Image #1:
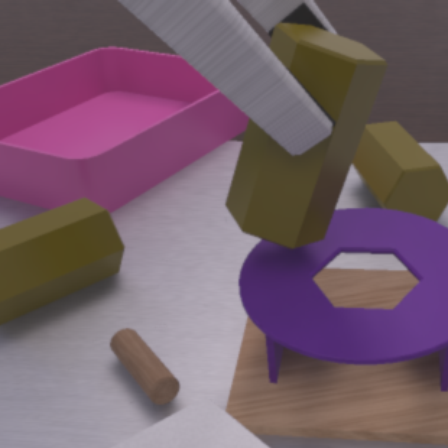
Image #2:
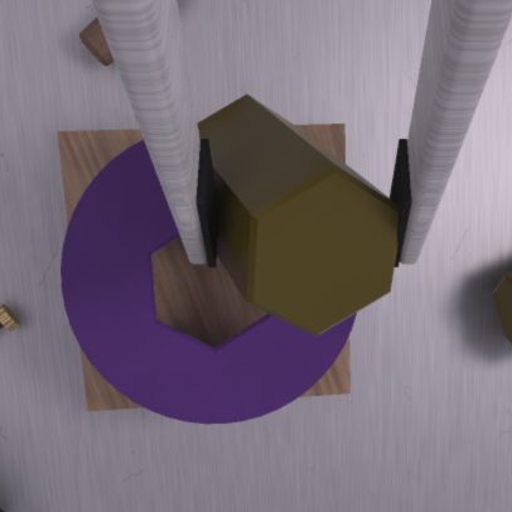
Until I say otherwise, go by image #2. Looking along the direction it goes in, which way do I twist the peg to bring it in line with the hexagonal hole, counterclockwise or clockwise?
Twist it 3° counterclockwise.

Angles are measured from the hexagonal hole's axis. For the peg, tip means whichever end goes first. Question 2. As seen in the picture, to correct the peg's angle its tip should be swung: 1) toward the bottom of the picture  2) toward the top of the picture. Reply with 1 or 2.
1

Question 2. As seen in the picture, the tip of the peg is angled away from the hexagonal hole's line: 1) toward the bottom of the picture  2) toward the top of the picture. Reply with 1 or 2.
2

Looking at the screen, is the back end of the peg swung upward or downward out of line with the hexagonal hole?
downward

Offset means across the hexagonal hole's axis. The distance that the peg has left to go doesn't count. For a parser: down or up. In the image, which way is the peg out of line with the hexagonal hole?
up

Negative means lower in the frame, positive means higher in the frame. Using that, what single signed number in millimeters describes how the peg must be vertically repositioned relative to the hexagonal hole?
-37 mm

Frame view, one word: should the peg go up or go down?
down

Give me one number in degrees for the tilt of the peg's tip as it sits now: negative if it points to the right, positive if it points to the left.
+12°

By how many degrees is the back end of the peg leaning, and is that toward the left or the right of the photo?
12°, toward the right.

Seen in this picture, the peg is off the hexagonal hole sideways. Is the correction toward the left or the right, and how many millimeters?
Toward the left, 10 mm
